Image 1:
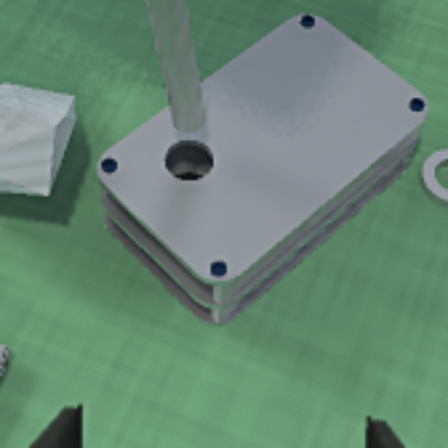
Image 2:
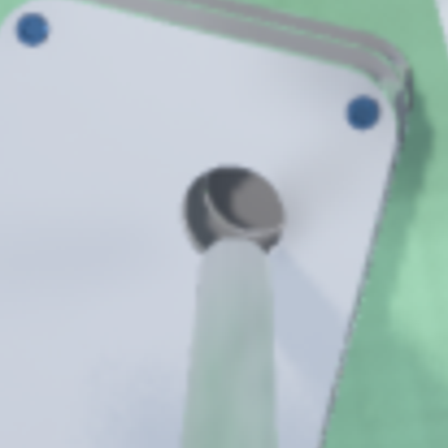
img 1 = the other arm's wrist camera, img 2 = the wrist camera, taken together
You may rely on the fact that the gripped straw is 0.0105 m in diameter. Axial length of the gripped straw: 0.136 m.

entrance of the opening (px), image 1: (189,159)
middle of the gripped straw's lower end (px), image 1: (189,120)
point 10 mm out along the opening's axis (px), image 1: (189,141)
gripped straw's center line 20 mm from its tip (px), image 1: (180,73)
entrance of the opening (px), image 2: (232,216)
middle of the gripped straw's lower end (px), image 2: (235,273)
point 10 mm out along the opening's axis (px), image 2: (219,235)
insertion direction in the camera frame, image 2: [0.21, -0.30, 0.93]
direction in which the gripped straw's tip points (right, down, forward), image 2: [0.04, -0.31, 0.95]
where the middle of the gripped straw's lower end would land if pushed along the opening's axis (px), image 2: (252,245)
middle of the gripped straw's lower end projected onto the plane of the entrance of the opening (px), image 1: (189,146)
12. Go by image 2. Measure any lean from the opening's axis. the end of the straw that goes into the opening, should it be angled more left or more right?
right
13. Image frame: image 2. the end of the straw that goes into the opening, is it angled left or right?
left
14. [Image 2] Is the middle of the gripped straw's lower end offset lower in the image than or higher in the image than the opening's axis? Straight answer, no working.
lower
